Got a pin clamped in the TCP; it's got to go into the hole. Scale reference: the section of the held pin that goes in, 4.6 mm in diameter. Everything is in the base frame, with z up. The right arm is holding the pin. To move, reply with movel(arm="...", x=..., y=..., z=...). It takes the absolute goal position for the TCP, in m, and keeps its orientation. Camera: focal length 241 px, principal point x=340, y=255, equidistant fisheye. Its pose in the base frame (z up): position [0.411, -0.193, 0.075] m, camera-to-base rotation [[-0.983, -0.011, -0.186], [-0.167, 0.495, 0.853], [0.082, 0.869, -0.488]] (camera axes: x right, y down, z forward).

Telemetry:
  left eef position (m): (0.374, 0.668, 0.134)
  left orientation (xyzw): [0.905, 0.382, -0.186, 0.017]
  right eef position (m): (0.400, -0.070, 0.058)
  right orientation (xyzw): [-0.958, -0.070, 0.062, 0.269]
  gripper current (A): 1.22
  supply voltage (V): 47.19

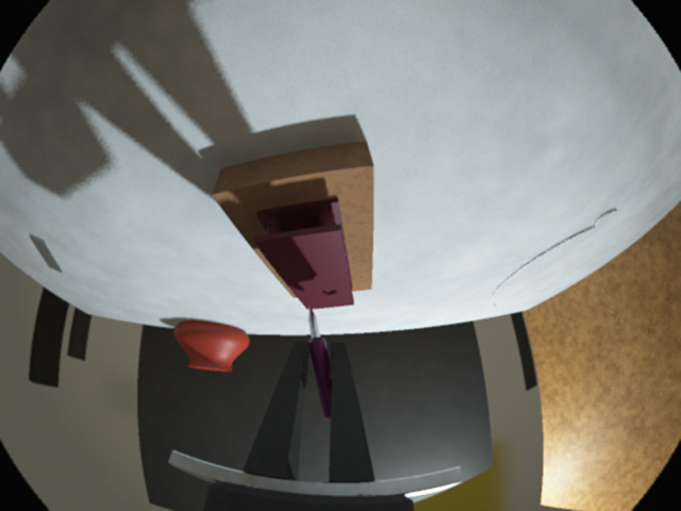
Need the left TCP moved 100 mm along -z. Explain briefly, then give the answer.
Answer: Now at (0.374, 0.668, 0.134)
Move by (0.000, 0.000, -0.100)
x: 0.374 + 0.000 = 0.374
y: 0.668 + 0.000 = 0.668
z: 0.134 - 0.100 = 0.034
=> movel(arm="left", x=0.374, y=0.668, z=0.034)
